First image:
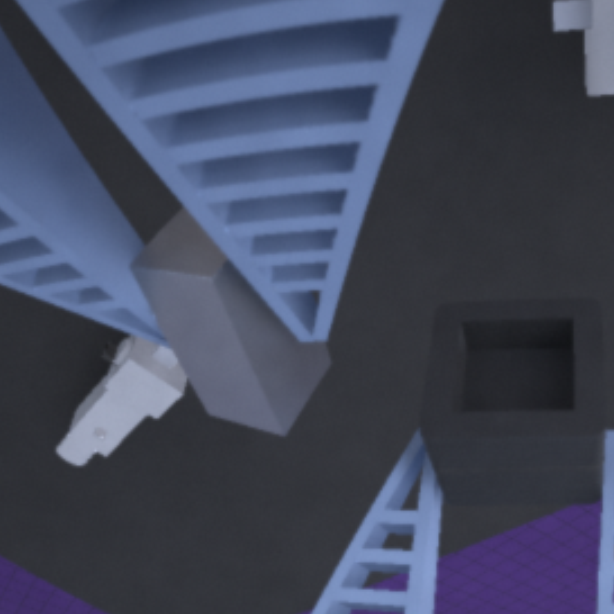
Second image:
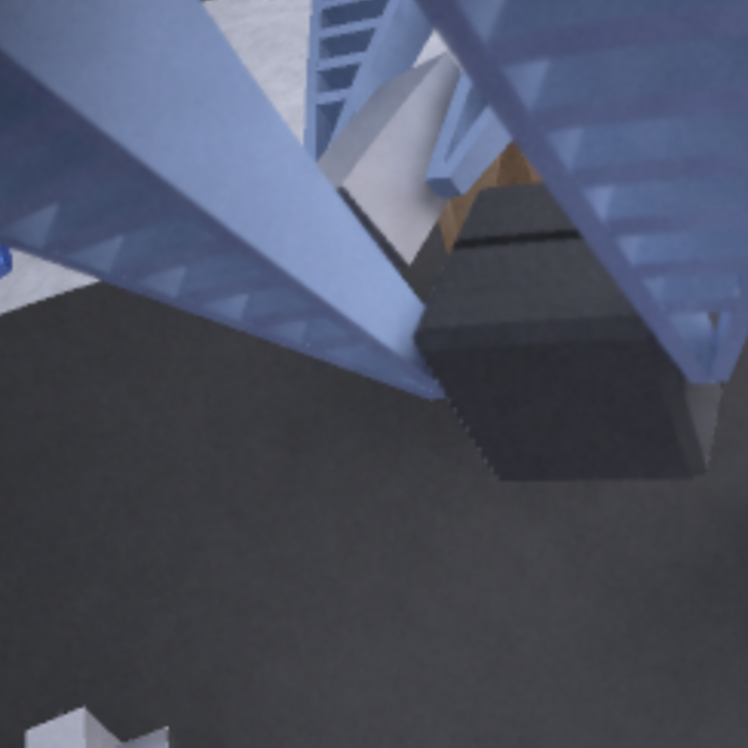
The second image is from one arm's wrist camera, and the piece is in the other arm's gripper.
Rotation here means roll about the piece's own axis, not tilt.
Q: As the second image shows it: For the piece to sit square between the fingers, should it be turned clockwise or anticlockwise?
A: clockwise
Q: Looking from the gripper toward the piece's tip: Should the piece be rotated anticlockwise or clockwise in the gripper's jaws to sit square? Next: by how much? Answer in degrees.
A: anticlockwise, 18°
